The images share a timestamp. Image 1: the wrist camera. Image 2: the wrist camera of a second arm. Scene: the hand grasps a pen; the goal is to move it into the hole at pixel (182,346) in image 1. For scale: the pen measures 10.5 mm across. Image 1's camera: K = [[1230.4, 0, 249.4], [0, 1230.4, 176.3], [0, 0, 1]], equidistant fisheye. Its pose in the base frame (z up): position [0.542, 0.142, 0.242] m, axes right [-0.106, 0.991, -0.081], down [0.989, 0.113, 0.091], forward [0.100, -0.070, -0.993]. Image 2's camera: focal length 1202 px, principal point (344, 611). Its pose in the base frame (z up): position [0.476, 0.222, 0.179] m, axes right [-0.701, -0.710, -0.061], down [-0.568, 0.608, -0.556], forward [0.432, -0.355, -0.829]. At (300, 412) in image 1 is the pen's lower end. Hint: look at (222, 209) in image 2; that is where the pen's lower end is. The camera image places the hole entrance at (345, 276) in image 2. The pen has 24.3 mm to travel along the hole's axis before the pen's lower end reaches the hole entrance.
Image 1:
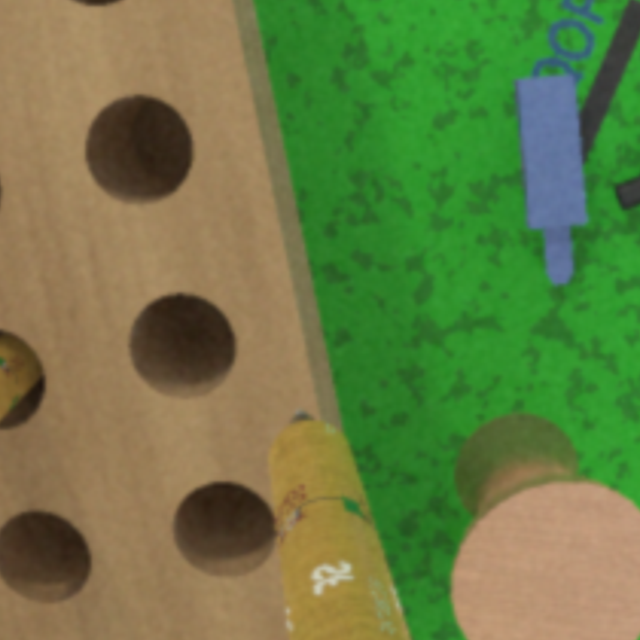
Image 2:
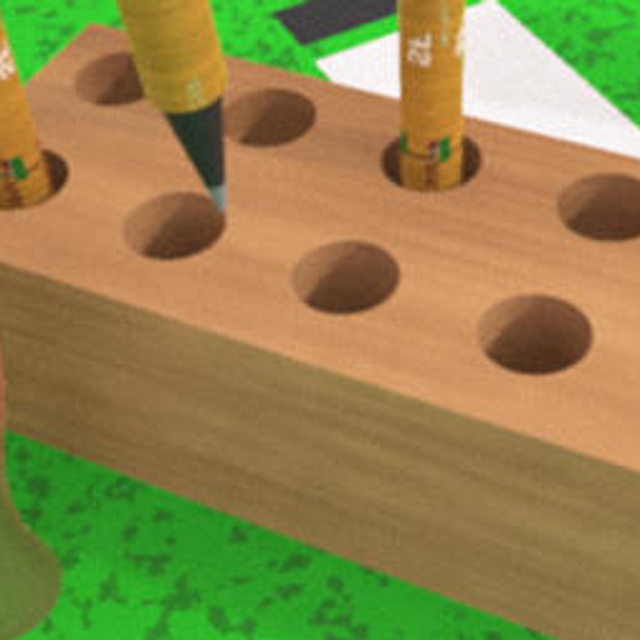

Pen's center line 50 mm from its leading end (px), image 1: (330, 553)
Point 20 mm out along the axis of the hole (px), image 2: (337, 170)
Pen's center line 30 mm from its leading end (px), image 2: (165, 10)
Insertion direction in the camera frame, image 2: [0.06, 0.56, 0.83]
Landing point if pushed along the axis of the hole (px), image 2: (245, 339)
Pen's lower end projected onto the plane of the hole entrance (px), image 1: (306, 371)
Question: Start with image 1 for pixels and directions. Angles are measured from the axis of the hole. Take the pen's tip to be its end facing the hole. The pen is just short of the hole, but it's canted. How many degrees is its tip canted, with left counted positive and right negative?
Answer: +5.9°
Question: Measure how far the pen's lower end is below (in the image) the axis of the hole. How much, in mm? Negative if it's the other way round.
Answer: +3.7
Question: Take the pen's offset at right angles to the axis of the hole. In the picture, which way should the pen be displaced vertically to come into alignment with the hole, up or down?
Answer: Up
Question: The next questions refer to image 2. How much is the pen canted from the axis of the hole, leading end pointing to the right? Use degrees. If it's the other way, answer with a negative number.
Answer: +4.9
